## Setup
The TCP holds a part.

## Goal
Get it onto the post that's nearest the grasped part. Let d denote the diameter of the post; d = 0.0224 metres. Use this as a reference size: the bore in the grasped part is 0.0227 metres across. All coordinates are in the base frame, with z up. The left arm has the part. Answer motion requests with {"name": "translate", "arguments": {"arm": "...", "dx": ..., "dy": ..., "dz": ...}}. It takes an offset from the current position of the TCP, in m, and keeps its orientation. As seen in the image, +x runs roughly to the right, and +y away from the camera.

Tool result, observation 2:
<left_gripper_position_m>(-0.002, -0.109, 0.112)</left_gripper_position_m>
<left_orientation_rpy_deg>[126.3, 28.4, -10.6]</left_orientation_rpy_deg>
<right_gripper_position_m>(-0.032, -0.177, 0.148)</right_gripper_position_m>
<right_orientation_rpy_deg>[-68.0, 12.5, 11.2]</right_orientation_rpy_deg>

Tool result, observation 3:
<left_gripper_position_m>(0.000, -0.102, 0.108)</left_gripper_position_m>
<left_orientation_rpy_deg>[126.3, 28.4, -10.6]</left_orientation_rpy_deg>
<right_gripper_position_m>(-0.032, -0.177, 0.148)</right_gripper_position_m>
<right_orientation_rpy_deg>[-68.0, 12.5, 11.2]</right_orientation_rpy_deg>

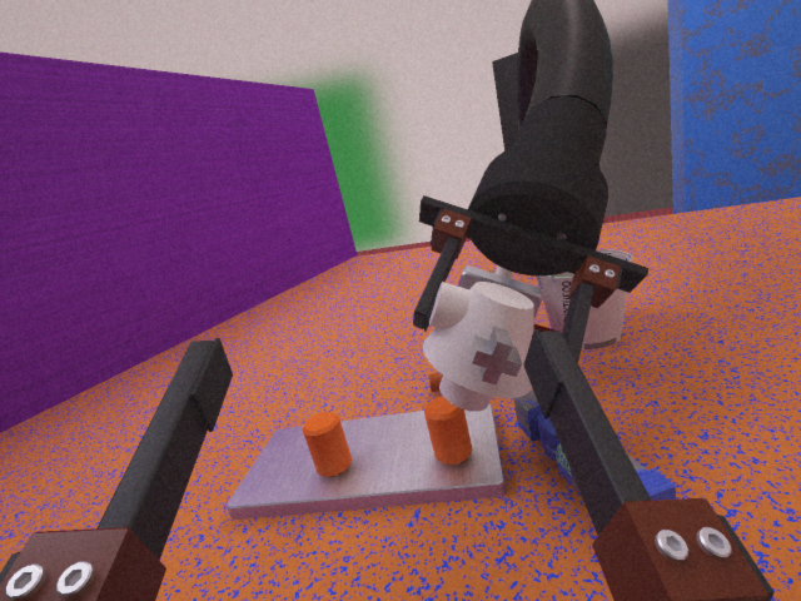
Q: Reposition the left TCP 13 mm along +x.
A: {"name": "translate", "arguments": {"arm": "left", "dx": 0.013, "dy": 0.000, "dz": 0.000}}
